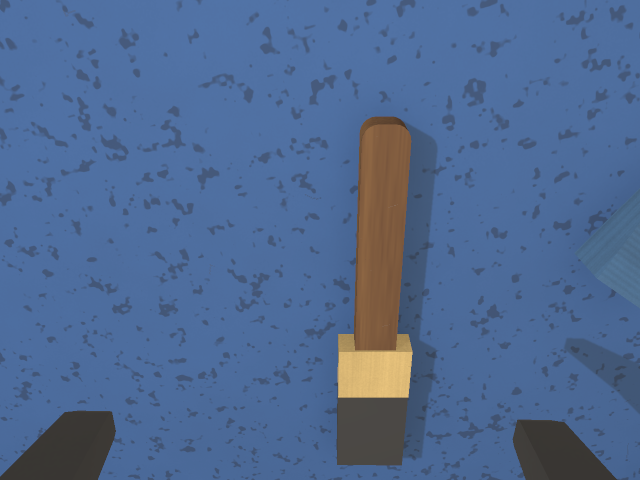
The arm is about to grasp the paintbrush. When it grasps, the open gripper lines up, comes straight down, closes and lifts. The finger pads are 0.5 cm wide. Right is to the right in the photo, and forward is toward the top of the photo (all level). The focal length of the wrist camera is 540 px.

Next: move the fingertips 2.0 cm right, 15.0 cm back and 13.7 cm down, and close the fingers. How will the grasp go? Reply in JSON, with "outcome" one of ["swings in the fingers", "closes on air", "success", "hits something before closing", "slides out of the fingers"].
{"outcome": "success"}

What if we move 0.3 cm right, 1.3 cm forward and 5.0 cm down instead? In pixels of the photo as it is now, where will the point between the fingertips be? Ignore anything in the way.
[328, 221]

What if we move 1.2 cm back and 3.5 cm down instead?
[317, 350]

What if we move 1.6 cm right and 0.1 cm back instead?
[413, 429]
